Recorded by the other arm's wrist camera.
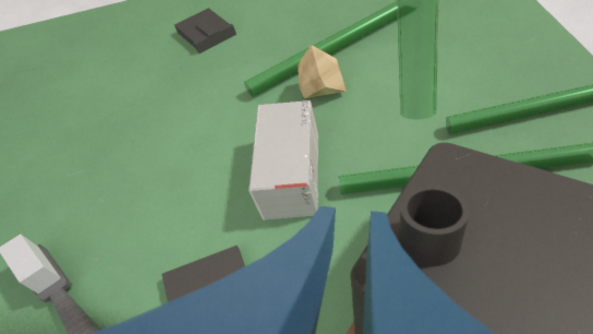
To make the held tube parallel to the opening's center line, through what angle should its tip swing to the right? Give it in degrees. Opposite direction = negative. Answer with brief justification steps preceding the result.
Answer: Tip at (418, 112)
10 mm back along its center line: (418, 64)
If it were straight, that would be at (422, 68)
The difference has a component of 4.8 px to the left
At about 4.83 px/mm, that's 4.8 / 4.83 = 1.0 mm
Its back end leans asin(1.0 / 10) = 6° that way, so its tip points to the right
Final answer: -6

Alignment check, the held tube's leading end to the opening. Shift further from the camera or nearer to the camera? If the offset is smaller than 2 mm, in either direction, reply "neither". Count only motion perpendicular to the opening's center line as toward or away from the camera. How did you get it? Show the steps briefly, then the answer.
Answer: Tip at (418, 112), opening at (434, 208)
Gap along the axis ≈ 25.0 mm
Pushed straight in, it lands at (410, 195)
Its miss has a component of 10.1 px further from the camera
Scale that way ≈ 2.61 px/mm
Offset = 10.1 / 2.61 = 3.9 mm
Final answer: Nearer

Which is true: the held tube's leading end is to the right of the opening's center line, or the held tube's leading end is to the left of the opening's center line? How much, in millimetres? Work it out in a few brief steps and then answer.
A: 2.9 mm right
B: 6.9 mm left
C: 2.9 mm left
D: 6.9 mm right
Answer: Tip at (418, 112), opening at (434, 208)
Gap along the axis ≈ 25.0 mm
Pushed straight in, it lands at (410, 195)
Its miss has a component of 25.7 px to the left
Scale that way ≈ 3.74 px/mm
Offset = 25.7 / 3.74 = 6.9 mm
Final answer: B

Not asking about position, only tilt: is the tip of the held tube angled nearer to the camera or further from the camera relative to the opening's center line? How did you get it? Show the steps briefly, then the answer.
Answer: If it were straight, the held tube would be seen about 58° from end-on
It's seen about 69° from end-on
Its back end leans 69 - 58 = 11° further from the camera, so its tip points nearer to the camera
Final answer: Nearer
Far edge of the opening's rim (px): (436, 189)
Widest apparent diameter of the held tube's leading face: 36 px
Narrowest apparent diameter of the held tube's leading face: 14 px
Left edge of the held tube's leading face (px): (400, 112)
